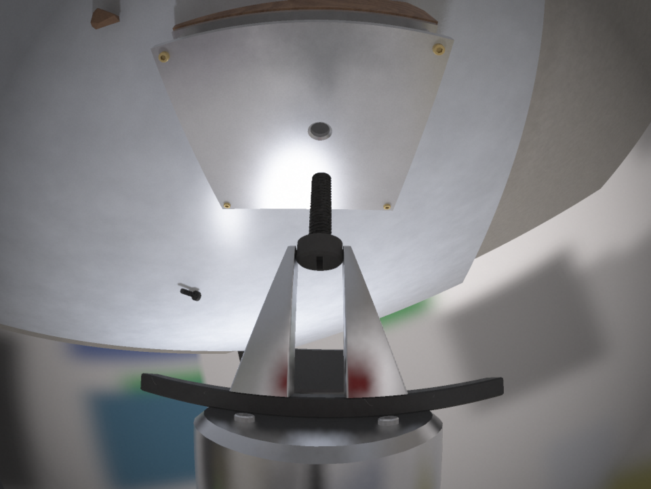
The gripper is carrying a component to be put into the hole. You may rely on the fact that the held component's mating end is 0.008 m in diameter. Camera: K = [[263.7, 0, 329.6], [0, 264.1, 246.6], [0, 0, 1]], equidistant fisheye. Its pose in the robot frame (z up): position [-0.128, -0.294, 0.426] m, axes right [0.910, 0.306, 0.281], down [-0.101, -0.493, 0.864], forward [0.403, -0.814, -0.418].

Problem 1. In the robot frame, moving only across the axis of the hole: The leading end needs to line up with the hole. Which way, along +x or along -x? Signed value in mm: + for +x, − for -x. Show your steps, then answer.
Move right ≈ -1.3 mm, along [0.92, 0.26, 0.28]
Move to the far side ≈ 3.0 mm, along [0.27, -0.96, -0.01]
x: -1.3 × 0.92 + 3.0 × 0.27 = -0.4 mm
So: -0.4
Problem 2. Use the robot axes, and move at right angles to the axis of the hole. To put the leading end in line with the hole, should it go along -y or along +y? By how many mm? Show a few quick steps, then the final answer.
Move right ≈ -1.3 mm, along [0.92, 0.26, 0.28]
Move to the far side ≈ 3.0 mm, along [0.27, -0.96, -0.01]
y: -1.3 × 0.26 + 3.0 × -0.96 = -3.2 mm
So: 3.2 mm -y
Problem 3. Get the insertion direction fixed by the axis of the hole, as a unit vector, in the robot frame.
[0.27, 0.08, -0.96]
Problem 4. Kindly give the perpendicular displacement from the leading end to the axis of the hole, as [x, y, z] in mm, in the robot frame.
[-0.4, -3.2, -0.4]
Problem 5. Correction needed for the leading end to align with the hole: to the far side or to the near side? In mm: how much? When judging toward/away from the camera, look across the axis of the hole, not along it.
3.0 mm to the far side
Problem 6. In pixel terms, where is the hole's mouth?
(319, 131)
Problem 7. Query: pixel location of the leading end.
(321, 178)
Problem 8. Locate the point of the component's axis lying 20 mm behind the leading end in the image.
(320, 220)
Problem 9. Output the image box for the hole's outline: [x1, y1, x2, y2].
[310, 123, 329, 138]
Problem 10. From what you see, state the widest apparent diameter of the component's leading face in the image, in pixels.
19
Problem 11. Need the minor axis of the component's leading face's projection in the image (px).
13
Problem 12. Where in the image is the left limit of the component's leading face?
(311, 178)
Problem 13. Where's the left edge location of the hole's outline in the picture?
(310, 131)
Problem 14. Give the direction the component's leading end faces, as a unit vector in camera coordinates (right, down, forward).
[0.00, -0.89, 0.45]
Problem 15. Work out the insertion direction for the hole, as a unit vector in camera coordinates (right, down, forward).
[0.00, -0.90, 0.44]
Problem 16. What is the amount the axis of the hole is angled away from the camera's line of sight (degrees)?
39
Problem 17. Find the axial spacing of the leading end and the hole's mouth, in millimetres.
33.2
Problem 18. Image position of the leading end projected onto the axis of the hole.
(318, 183)
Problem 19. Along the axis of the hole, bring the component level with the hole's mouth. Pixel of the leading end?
(322, 126)
